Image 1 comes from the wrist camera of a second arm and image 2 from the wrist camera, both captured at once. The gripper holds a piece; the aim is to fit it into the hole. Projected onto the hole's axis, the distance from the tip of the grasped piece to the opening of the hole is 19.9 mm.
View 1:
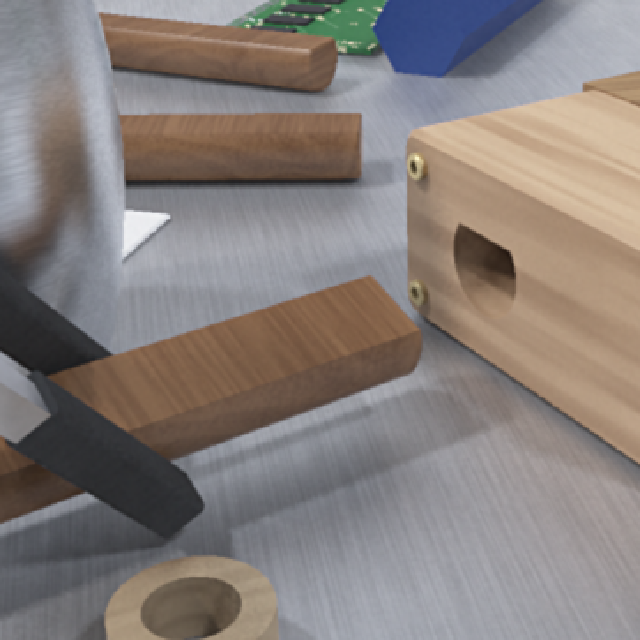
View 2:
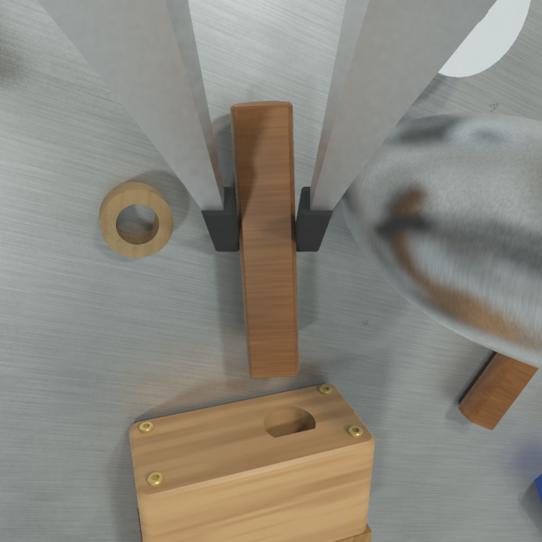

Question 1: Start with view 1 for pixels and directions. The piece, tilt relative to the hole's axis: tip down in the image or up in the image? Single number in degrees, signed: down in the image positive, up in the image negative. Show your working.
Tip at [392, 323]
30 mm back along its center line: [211, 384]
If it were straight, that would be at [207, 378]
The difference has a component of 7.1 px down in the image
At about 7.28 px/mm, that's 7.1 / 7.28 = 1.0 mm
Its back end leans asin(1.0 / 30) = 2° that way, so its tip points up in the image
Answer: -2
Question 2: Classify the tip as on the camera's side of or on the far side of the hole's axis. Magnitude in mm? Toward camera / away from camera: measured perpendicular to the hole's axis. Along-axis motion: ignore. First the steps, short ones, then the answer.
View 1: tip at [392, 323], hole at [484, 266]
View 2: tip at [273, 369], hole at [289, 423]
Let g be the gap along the axis, d the offset away from view 1's camera, and s the offset downward in view 1
s ≈ 4.4 mm
In view 1 it looks 15.3 mm out along the axis: 0.85 g + 0.53 d - 0.01 s = 15.3
In view 2 it looks -5.3 mm across the axis (right is positive): 0.62 d - 0.78 s = -5.3
Solving: g = 19.9 mm, d = -3.0 mm
Answer: Camera's side, 3.0 mm
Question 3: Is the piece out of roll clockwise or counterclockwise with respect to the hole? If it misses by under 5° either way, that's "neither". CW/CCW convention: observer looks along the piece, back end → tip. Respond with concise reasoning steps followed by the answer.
Across its tip, its midline runs from [365, 292] to [420, 355]
Matched to the hole, that would run from [365, 305] to [421, 342]
So it's rolled about 18° clockwise
Answer: Clockwise
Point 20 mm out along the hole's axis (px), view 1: [375, 297]
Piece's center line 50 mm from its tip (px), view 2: [266, 216]
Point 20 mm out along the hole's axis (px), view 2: [290, 371]
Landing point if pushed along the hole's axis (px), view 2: [273, 421]
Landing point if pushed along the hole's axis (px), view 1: [501, 290]
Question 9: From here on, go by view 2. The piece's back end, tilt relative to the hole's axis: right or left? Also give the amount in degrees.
Left, 2°
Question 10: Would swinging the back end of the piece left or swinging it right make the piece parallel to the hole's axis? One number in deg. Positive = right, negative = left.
+2
